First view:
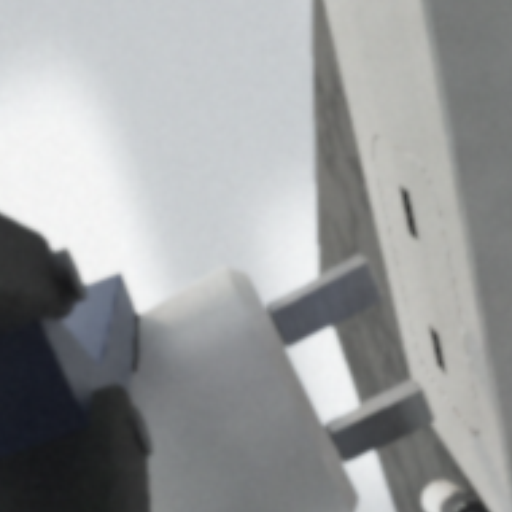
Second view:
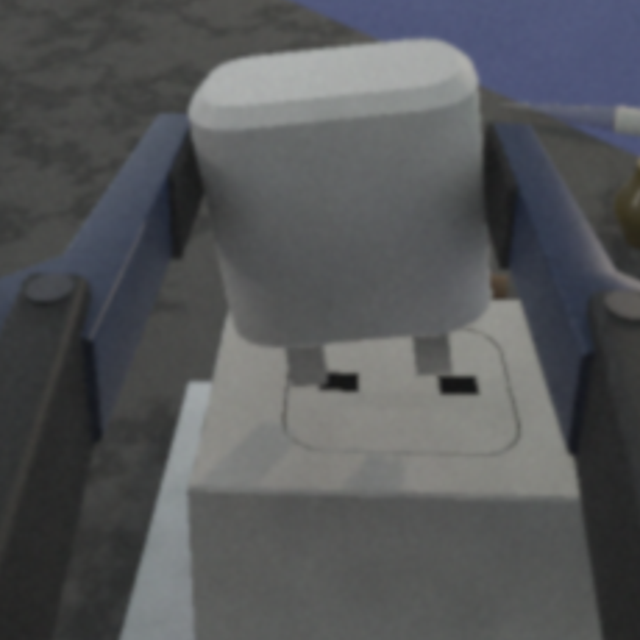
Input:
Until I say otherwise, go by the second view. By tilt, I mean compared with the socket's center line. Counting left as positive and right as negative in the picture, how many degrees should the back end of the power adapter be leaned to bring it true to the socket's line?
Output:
-8°
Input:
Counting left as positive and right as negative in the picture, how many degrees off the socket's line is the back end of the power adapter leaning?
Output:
8°
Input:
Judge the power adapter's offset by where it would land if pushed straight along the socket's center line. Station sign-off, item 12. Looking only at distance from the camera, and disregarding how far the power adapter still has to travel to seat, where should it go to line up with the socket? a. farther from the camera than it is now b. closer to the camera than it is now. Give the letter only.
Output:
a
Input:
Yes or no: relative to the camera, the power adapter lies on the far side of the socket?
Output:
No
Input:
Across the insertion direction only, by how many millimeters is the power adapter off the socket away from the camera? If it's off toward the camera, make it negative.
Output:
-4.8 mm
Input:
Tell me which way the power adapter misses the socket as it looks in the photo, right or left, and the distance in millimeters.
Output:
Left, 5.0 millimeters
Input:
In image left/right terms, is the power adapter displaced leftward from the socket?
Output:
Yes
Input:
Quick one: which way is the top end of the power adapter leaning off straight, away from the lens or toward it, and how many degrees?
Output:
Toward the lens, 3°
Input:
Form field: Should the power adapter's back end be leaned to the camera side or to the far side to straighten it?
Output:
The back end should be leaned 3° to the far side.
